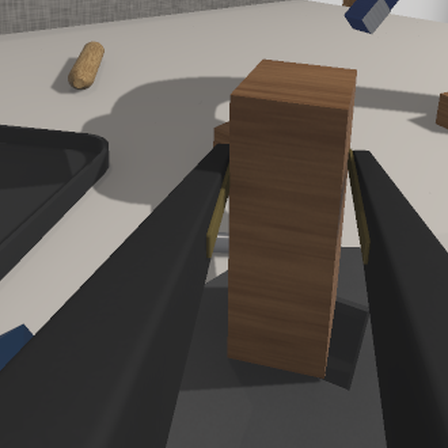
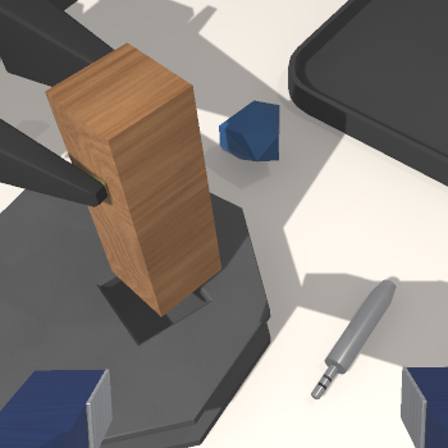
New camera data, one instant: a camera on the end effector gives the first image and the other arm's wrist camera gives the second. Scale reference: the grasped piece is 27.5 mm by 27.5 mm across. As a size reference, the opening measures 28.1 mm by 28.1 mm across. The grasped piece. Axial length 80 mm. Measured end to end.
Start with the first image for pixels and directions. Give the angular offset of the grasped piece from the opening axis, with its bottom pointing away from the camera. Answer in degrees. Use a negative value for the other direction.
4

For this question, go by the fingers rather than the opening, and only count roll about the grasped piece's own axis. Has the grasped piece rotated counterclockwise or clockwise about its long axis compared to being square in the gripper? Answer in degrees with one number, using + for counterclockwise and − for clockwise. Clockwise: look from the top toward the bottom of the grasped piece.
-11

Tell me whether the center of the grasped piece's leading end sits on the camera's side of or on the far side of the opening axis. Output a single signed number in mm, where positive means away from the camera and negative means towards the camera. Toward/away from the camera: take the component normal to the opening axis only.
-1.9

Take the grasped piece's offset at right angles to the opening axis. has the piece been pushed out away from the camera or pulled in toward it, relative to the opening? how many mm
pulled in toward the camera, 1.9 mm

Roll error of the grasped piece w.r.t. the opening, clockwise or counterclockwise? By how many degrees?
9° counterclockwise

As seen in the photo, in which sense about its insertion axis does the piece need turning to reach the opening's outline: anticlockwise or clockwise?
clockwise

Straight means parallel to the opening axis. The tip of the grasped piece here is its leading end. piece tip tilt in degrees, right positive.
2

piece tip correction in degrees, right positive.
-2
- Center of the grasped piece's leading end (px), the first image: (286, 324)
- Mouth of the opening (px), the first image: (314, 327)
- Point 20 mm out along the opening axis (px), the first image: (320, 272)
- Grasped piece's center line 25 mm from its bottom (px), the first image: (290, 257)
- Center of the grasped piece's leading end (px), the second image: (166, 270)
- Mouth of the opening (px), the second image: (154, 292)
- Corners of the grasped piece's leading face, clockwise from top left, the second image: (112, 271), (171, 227), (221, 268), (161, 317)
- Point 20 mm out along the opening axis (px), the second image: (145, 260)
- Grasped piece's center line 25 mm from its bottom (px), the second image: (154, 224)
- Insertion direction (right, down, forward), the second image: [0.04, 0.54, 0.84]
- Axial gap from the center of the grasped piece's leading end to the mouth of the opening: 1.8 mm
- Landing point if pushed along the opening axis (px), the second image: (167, 272)
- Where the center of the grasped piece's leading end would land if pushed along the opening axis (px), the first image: (285, 329)
